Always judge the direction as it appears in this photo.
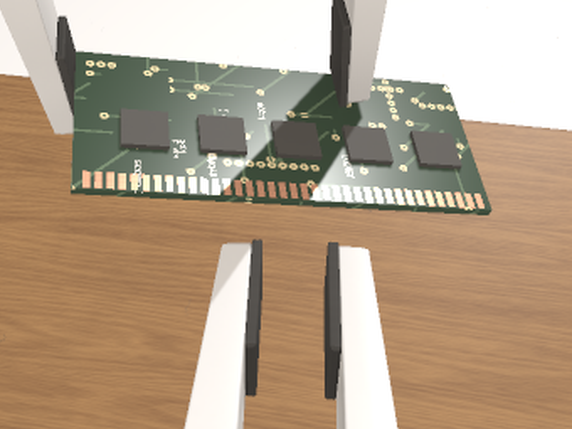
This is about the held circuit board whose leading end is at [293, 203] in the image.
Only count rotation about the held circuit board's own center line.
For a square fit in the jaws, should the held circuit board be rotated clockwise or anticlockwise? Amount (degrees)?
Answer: Anticlockwise, 14°
